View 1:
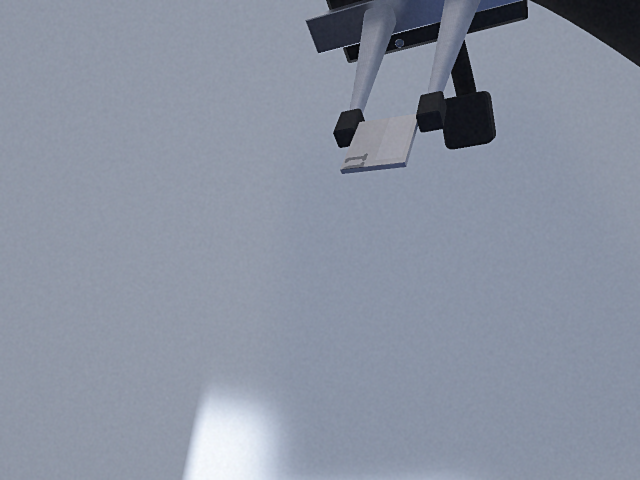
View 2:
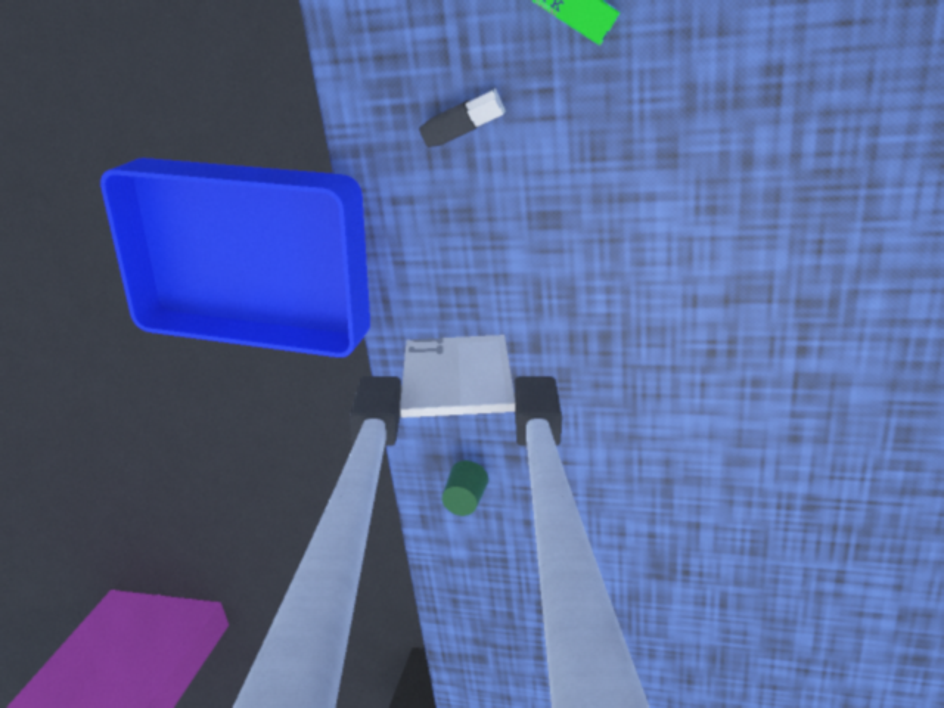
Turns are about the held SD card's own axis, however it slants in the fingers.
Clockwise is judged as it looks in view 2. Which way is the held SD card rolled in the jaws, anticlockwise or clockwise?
Anticlockwise
